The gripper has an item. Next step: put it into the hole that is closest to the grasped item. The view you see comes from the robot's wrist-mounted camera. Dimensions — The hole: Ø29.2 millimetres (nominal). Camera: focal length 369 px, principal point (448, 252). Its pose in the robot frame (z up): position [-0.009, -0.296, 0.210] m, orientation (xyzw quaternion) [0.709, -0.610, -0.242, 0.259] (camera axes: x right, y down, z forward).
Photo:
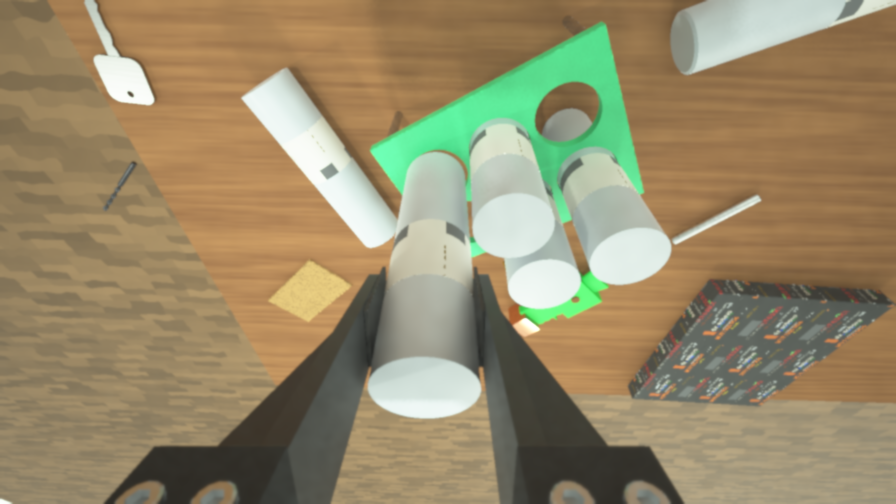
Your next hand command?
Swing the item's back end 3° away from the viewer, pivoting on its tip. Shift the item 1.6 mm to the right and 2.5 mm away from the viewer. Then push it straight in.
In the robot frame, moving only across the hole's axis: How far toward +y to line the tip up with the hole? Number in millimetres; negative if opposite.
-1.7
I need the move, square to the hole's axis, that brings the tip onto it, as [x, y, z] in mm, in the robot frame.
[-2.4, -1.7, 0.0]
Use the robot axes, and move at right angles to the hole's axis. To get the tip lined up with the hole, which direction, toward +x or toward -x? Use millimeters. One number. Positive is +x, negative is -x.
-2.4
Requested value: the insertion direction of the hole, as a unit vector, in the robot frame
[0.00, 0.00, -1.00]
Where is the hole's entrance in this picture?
(439, 176)
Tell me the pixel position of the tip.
(435, 178)
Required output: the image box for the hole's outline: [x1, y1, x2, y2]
[410, 149, 468, 201]
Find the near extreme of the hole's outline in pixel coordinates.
(441, 149)
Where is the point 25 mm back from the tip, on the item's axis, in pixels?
(434, 206)
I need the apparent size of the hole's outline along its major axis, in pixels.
58 px
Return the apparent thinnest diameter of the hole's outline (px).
51 px
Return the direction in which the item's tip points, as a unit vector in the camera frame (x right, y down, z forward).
[0.00, -0.63, 0.78]
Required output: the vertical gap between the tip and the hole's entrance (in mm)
6.5 mm
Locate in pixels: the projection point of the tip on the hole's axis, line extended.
(438, 183)
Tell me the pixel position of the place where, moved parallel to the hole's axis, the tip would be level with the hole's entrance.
(436, 172)
